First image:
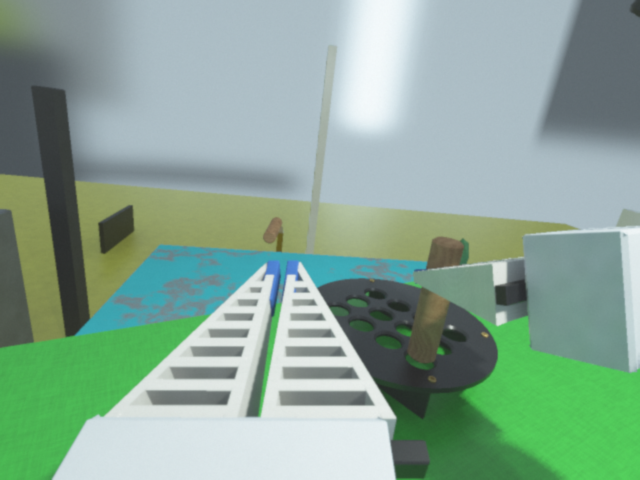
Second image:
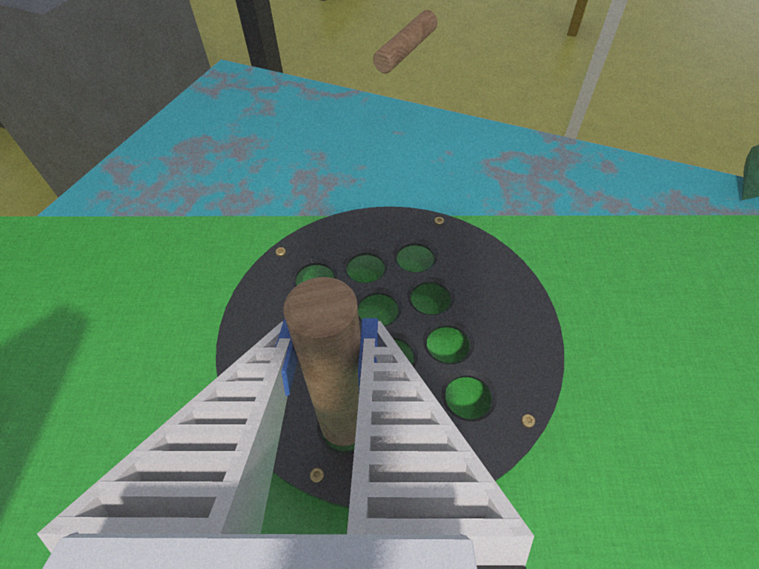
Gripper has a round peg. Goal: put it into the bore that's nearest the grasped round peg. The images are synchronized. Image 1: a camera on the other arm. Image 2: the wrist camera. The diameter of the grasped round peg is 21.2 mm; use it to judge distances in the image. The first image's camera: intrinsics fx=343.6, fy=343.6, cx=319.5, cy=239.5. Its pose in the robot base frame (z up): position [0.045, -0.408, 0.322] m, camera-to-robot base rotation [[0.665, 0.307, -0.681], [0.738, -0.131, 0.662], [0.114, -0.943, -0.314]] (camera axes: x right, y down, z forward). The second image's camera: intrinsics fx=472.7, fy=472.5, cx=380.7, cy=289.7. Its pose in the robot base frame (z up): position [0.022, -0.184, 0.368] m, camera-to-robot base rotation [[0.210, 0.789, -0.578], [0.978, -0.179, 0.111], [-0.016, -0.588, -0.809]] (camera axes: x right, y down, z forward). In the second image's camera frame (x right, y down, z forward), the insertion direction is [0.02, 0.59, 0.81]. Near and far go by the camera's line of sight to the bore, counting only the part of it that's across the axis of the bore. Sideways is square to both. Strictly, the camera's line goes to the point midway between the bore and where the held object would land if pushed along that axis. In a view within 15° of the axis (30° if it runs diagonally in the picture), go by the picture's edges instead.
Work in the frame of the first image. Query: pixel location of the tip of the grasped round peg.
(420, 356)

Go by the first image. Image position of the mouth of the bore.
(420, 358)

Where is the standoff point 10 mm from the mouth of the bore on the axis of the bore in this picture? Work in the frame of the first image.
(423, 347)

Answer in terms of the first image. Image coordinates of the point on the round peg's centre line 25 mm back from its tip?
(427, 327)

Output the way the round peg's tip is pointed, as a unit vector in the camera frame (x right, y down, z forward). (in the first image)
[-0.11, 0.95, 0.31]

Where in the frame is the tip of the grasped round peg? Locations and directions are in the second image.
(344, 423)

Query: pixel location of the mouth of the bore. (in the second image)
(345, 425)

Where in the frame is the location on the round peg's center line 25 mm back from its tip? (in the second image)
(340, 400)

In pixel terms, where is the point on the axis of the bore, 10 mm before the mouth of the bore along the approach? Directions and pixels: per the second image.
(343, 416)

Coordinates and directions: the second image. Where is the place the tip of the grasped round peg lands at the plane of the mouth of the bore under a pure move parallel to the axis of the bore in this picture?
(345, 425)

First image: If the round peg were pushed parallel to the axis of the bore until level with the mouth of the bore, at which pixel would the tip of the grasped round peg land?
(420, 358)
